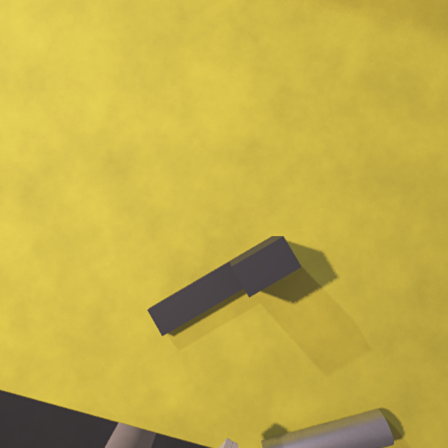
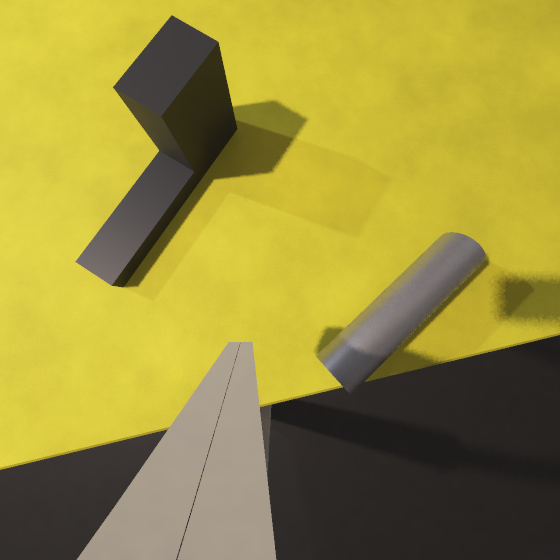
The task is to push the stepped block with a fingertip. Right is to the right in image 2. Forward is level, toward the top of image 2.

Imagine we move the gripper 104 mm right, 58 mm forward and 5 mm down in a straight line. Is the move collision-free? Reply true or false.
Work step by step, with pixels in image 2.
Path of the gripper's tip: (242, 356) to (454, 234)
Height above the table: 53 mm to 48 mm
Nothing is in the way.
Answer: true
